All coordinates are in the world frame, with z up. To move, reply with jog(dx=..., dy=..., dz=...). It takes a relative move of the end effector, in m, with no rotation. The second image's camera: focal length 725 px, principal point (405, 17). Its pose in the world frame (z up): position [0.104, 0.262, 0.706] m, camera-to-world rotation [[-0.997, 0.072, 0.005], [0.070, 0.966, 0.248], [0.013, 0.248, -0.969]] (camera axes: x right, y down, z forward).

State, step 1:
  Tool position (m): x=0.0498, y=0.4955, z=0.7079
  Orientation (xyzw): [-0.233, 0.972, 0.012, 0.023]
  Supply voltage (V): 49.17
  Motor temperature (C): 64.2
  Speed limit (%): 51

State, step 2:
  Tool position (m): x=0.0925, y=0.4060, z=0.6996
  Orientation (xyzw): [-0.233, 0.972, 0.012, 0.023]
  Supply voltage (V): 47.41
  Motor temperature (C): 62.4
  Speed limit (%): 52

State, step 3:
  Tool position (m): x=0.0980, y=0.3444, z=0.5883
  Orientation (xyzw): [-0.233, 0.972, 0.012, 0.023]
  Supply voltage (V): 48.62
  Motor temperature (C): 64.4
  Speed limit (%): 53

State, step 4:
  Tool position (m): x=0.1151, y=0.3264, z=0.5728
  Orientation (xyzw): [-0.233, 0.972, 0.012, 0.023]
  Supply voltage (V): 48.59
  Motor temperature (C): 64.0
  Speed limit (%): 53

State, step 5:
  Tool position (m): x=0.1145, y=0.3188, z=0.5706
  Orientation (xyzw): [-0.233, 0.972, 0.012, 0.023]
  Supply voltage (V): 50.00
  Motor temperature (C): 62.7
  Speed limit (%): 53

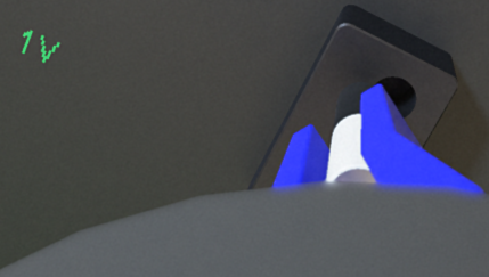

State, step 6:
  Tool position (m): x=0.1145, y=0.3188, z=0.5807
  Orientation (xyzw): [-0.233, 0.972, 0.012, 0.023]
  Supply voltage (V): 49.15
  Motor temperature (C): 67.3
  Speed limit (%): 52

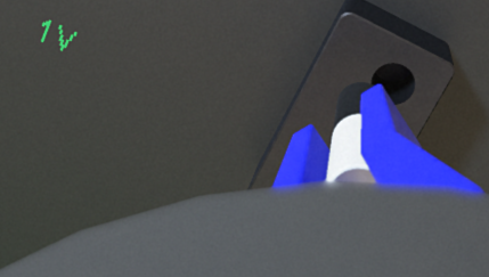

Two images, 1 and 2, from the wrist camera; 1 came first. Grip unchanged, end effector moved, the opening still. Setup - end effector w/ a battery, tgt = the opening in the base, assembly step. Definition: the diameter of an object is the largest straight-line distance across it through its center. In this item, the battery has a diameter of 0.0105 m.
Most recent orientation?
[-0.233, 0.972, 0.012, 0.023]

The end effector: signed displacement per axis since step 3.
x=0.0165, y=-0.0256, z=-0.0076

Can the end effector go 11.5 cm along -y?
jog(dx=0.0000, dy=-0.1150, dz=0.0000)
